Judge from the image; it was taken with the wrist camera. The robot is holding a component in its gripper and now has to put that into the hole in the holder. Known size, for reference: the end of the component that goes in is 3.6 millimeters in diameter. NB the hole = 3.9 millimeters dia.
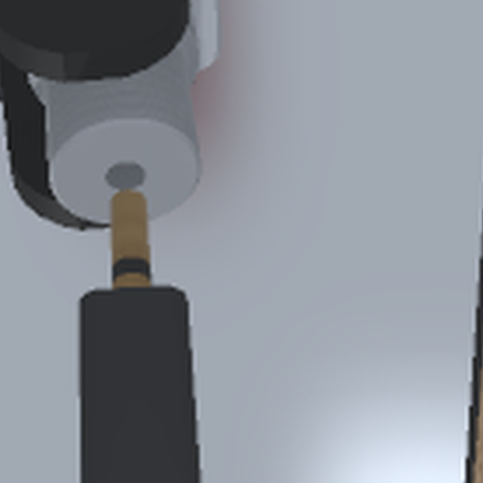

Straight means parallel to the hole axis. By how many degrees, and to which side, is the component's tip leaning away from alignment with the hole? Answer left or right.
2.6 degrees, right

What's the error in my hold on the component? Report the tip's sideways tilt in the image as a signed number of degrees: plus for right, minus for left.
2.6°
